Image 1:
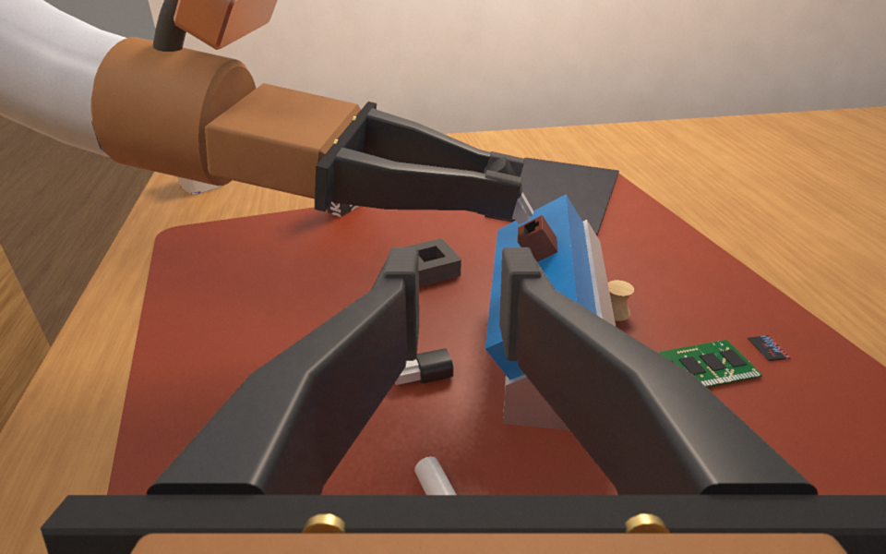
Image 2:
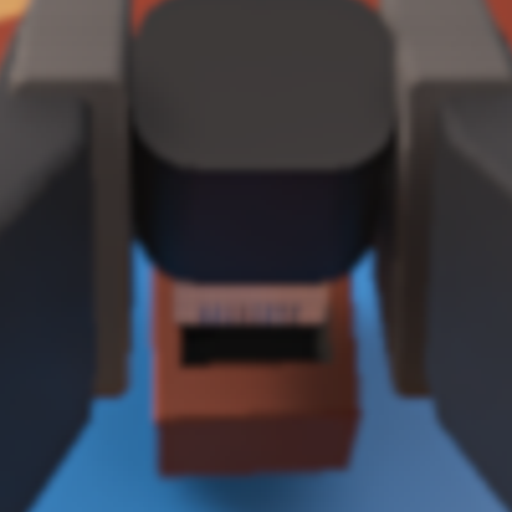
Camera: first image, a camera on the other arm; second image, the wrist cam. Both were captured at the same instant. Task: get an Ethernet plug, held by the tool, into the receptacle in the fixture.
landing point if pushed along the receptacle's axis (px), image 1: [530, 226]
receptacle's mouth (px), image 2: [253, 322]
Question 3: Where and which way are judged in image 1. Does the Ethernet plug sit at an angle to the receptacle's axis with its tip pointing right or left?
left
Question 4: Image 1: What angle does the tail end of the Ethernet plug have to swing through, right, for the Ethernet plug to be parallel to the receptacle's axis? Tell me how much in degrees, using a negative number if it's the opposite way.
-2.9
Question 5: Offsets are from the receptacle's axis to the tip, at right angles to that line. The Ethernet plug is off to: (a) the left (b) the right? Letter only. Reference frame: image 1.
b
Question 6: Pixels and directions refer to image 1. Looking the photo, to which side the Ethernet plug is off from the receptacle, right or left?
Right
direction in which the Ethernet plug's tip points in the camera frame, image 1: [0.52, 0.74, 0.43]
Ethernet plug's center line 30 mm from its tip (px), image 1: [498, 173]
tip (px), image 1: [524, 217]
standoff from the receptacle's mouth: 6.9 mm
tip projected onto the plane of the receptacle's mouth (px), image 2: [246, 313]
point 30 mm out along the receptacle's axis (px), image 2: [265, 180]
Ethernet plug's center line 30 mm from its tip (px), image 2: [261, 107]
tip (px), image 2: [248, 284]
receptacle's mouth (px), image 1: [529, 227]
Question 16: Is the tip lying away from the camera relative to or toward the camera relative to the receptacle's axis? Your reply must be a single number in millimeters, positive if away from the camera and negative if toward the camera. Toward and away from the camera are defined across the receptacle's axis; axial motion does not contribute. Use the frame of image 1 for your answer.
0.4
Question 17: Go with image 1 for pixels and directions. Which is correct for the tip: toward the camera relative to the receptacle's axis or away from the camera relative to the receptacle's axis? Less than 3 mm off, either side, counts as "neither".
neither
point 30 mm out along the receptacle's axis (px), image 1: [501, 185]
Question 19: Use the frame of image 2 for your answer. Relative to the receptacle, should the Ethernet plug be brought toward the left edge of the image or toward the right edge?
It should be brought toward the right edge.
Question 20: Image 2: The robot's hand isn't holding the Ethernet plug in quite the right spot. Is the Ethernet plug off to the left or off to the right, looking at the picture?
It's off to the left.
